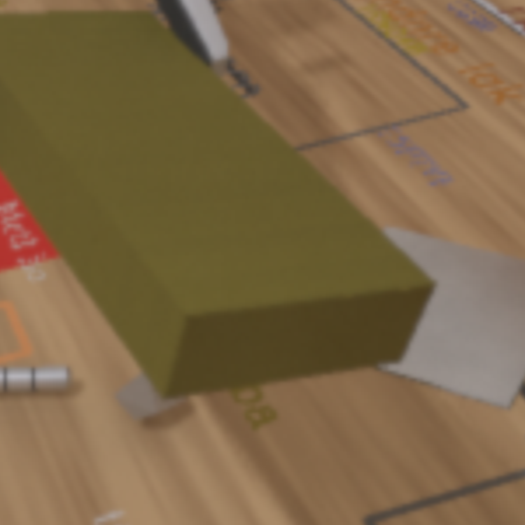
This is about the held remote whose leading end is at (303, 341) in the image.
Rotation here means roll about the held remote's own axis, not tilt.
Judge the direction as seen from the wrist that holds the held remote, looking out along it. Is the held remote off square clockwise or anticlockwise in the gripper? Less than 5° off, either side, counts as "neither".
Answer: anticlockwise

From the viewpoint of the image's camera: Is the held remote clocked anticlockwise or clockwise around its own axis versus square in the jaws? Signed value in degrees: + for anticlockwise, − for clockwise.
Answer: -16
